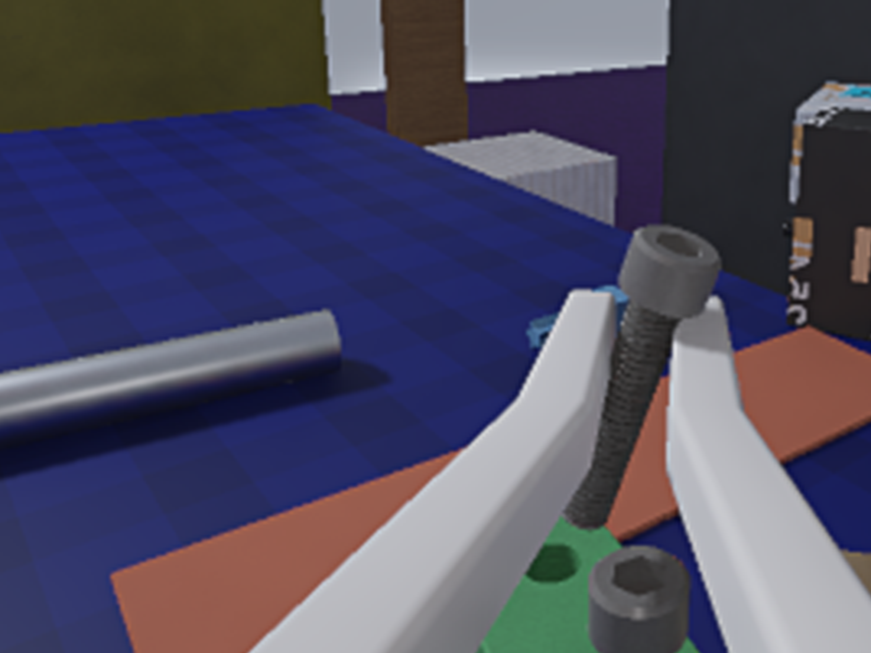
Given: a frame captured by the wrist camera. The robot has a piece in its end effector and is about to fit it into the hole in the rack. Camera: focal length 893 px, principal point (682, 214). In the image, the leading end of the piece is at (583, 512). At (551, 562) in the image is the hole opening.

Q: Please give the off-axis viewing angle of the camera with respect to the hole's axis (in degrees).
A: 51°
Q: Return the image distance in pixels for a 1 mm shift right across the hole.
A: 6.6
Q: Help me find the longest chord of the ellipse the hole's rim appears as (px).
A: 60 px
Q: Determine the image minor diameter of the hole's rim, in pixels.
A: 40 px
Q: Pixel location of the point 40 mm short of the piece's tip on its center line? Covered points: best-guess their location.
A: (665, 285)
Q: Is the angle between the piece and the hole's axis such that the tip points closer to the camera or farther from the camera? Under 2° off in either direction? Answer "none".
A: Farther
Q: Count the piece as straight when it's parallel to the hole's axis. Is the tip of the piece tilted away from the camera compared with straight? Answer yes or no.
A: yes
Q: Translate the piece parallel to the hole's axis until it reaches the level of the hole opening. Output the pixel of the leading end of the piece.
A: (582, 564)
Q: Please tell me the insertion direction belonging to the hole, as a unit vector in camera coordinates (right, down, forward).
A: [-0.04, 0.95, 0.30]
